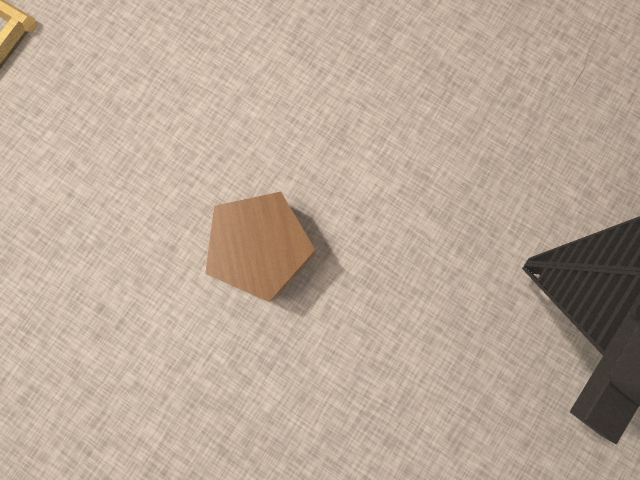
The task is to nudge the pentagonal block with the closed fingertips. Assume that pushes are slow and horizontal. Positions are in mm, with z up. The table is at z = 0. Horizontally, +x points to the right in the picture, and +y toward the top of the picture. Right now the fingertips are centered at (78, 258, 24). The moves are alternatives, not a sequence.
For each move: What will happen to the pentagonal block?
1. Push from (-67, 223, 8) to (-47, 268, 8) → It slides, and turns counterclockwise by about 45° (seen from above).
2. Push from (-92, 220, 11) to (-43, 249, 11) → It slides, and turns counterclockwise by about 35° (seen from above).
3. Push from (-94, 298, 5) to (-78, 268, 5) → It slides, and turns counterclockwise by about 20° (seen from above).
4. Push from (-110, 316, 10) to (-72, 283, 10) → It slides along with almost no turn.
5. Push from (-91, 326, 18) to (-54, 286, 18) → It slides, and turns clockwise by about 15° (seen from above).
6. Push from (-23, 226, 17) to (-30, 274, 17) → It slides, and turns counterclockwise by about 20° (seen from above).
